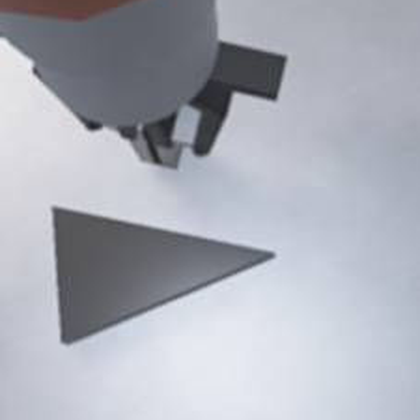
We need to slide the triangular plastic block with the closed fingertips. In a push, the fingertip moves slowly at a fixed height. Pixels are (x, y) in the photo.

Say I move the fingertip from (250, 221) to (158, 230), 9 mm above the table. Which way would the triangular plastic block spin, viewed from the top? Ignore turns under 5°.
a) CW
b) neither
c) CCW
b
